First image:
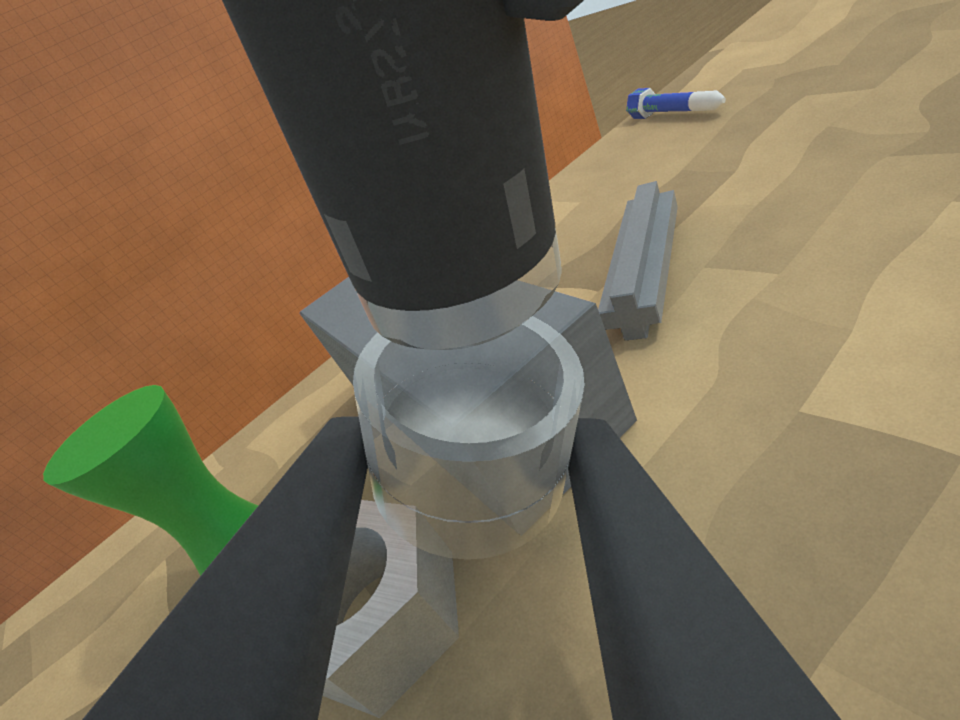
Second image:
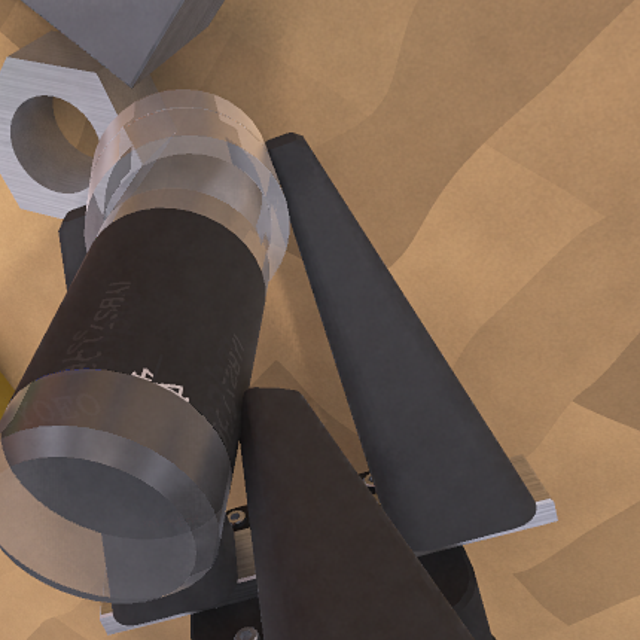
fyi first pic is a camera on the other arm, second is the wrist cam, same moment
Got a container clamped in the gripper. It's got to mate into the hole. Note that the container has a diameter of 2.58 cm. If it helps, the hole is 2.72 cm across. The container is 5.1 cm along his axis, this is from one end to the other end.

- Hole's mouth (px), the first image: (469, 369)
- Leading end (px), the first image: (465, 294)
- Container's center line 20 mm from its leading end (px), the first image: (421, 147)
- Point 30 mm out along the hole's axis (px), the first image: (471, 165)
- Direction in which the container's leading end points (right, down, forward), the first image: [0.22, 0.73, 0.65]
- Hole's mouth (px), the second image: (186, 234)
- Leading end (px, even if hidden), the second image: (183, 260)
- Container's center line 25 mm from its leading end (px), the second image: (145, 368)
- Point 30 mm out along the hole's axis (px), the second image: (198, 337)
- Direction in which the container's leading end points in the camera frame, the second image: [0.22, -0.58, 0.78]
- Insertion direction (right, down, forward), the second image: [-0.01, -0.52, 0.85]
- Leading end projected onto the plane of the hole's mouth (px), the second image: (179, 225)
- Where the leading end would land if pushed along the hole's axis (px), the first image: (465, 361)

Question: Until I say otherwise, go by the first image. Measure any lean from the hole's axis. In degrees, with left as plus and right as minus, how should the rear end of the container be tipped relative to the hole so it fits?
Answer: -14°

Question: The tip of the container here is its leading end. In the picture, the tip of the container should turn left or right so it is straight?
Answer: left

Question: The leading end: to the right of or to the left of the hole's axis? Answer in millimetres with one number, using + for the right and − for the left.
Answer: -0.5

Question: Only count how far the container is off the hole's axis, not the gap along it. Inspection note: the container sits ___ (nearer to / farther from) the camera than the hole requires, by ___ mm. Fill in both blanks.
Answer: Farther from, 1.9 mm

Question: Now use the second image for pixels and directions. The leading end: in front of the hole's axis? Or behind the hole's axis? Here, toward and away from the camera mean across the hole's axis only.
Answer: In front

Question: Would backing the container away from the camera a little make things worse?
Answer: No

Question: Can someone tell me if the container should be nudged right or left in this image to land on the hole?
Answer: It should be nudged right.
